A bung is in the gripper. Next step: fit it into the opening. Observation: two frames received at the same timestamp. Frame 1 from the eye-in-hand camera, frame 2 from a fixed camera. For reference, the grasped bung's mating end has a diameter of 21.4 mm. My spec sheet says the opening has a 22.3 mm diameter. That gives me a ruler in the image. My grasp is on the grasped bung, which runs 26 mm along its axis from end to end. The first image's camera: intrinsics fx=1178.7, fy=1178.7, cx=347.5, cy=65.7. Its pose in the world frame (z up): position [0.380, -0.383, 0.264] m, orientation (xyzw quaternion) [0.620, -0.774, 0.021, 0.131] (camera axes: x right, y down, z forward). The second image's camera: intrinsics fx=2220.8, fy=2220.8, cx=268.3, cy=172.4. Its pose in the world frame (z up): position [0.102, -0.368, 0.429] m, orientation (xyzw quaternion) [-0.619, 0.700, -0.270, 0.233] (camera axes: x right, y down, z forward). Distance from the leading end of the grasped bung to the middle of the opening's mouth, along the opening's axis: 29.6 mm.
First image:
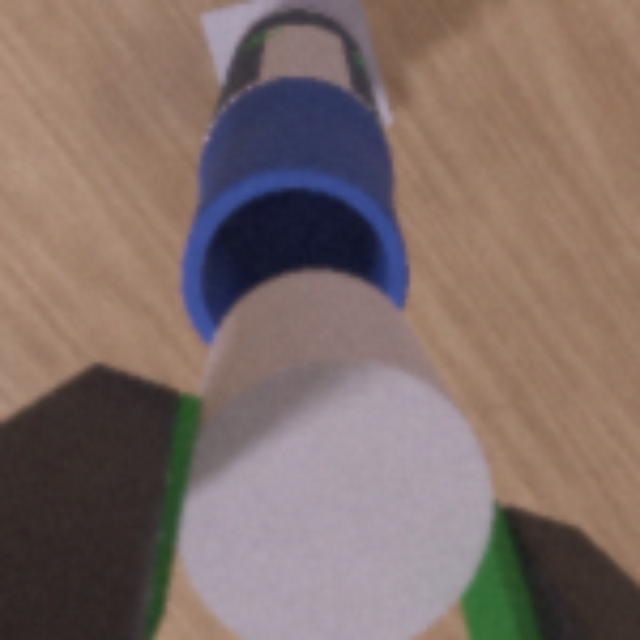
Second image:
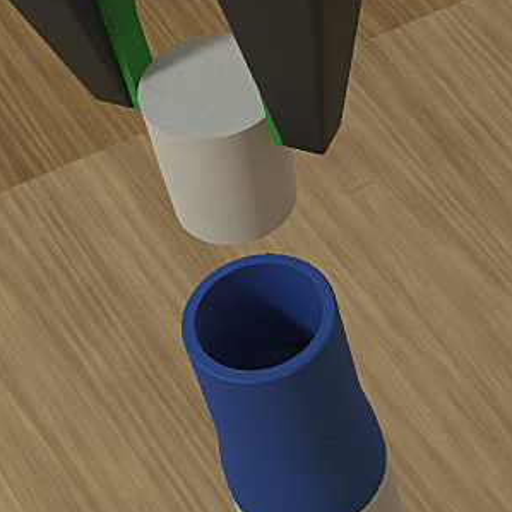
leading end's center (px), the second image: (235, 197)
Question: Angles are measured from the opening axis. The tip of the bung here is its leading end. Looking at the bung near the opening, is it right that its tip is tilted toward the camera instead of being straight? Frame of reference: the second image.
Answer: Yes
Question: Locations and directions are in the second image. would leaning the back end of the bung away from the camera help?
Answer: no
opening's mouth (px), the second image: (258, 315)
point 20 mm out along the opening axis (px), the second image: (235, 244)
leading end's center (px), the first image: (314, 373)
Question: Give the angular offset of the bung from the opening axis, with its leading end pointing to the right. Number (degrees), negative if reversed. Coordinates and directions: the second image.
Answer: -3.7
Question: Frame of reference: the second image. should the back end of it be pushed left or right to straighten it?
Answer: left
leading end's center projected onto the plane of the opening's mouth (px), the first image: (311, 263)
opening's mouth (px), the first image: (295, 279)
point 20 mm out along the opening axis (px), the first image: (294, 350)
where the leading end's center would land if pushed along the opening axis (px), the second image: (269, 305)
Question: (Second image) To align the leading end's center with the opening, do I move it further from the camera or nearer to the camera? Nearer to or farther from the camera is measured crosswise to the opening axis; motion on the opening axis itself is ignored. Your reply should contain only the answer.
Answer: nearer
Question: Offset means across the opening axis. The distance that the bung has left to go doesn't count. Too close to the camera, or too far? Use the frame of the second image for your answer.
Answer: Too far.
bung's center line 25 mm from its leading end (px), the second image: (212, 88)
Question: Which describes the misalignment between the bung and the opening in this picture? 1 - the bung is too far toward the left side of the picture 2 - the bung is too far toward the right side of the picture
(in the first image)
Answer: 2
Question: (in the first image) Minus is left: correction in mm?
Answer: -1.9 mm
